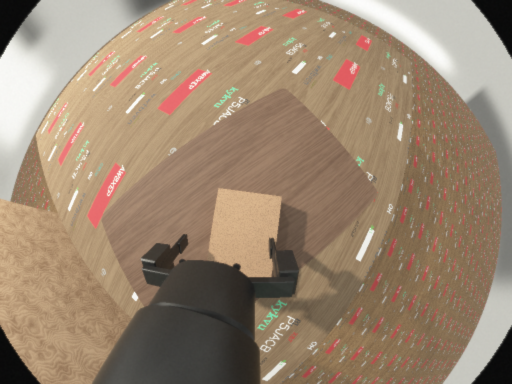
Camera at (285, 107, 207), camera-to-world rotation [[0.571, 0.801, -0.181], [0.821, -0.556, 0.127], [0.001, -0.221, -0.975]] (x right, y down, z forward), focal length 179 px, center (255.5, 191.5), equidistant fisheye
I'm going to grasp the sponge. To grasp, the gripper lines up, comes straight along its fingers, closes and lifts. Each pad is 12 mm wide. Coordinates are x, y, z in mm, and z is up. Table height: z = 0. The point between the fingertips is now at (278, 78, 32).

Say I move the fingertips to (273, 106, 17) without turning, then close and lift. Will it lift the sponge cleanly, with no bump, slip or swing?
Yes

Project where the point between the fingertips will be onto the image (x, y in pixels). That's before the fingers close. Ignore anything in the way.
(248, 222)

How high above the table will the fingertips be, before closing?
17 mm

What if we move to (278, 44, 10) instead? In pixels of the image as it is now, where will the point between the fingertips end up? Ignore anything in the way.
(205, 256)

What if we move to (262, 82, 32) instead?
(221, 226)
